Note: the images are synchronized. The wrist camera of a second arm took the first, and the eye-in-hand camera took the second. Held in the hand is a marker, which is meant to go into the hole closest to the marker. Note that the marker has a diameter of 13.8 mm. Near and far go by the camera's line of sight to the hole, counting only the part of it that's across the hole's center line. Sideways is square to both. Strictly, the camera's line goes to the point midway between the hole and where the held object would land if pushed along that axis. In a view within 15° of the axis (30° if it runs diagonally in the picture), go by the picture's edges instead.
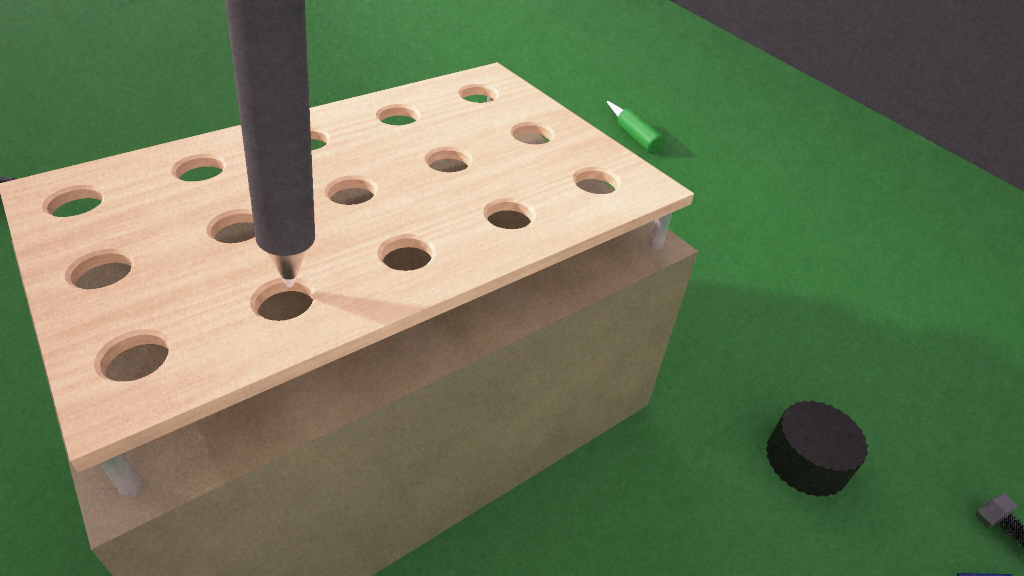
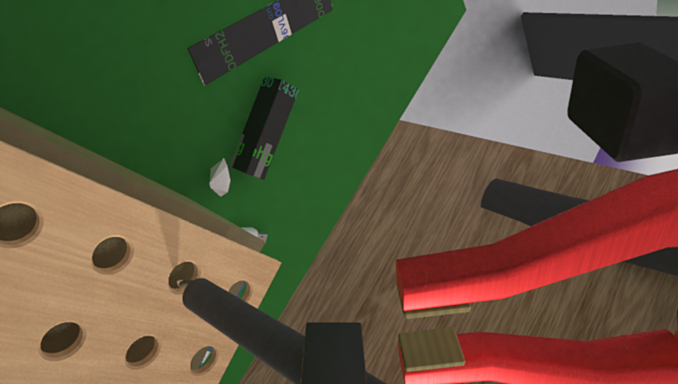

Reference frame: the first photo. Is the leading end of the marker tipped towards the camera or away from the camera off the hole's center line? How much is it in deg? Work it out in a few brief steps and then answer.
Leading end at (289, 285)
50 mm back along its center line: (275, 116)
If it were straight, that would be at (248, 110)
The difference has a component of 8.1 px towards the camera
At about 2.31 px/mm, that's 8.1 / 2.31 = 3.5 mm
Its rear end leans asin(3.5 / 50) = 4° that way, so its leading end points away from the camera
So: away, 4 deg

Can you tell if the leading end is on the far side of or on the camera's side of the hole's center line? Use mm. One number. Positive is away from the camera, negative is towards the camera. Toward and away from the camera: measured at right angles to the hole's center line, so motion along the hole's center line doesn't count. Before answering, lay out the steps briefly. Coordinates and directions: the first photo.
The first photo: leading end at (289, 285), hole at (283, 298)
The second photo: leading end at (178, 281), hole at (184, 277)
Let g be the gap along the axis, d the offset away from the first photo's camera, and s the offset to the right in the first photo
s ≈ 2.3 mm
In the first photo it looks 2.8 mm out along the axis: 0.74 g + 0.67 d - 0.01 s = 2.8
In the second photo it looks 3.0 mm across the axis (down is positive): 1.0 d + 0.06 s = 3.0
Solving: g = 1.2 mm, d = 2.9 mm
So: 2.9

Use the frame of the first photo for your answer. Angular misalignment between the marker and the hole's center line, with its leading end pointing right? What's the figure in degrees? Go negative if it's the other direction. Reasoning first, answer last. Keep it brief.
Leading end at (289, 285)
50 mm back along its center line: (275, 116)
If it were straight, that would be at (248, 110)
The difference has a component of 24.3 px right
At about 5.03 px/mm, that's 24.3 / 5.03 = 4.8 mm
Its rear end leans asin(4.8 / 50) = 6° that way, so its leading end points left
So: -6
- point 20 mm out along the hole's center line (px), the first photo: (268, 237)
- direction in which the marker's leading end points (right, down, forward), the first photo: [-0.18, 0.70, 0.69]
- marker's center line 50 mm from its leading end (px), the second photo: (243, 323)
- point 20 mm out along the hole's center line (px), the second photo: (208, 296)
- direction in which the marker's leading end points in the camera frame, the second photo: [-0.71, -0.16, 0.69]
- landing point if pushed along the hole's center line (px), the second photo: (177, 280)
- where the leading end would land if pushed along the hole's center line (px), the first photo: (290, 289)
